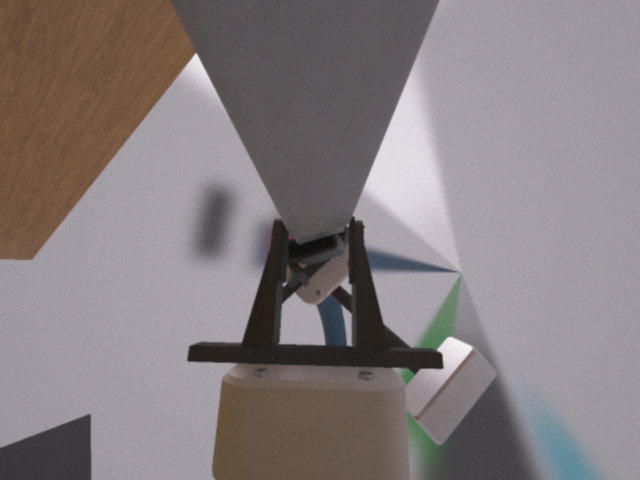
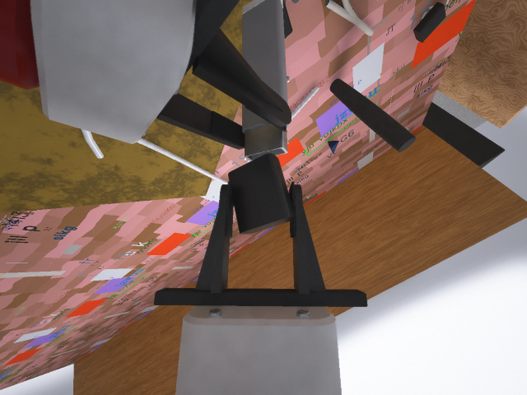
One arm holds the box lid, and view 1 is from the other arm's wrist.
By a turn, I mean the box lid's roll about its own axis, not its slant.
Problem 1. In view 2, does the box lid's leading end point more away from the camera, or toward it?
Away
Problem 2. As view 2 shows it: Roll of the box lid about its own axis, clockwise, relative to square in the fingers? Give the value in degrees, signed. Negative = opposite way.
-28
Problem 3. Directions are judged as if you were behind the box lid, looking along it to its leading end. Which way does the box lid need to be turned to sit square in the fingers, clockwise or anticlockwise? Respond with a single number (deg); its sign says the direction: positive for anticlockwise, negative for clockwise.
-28
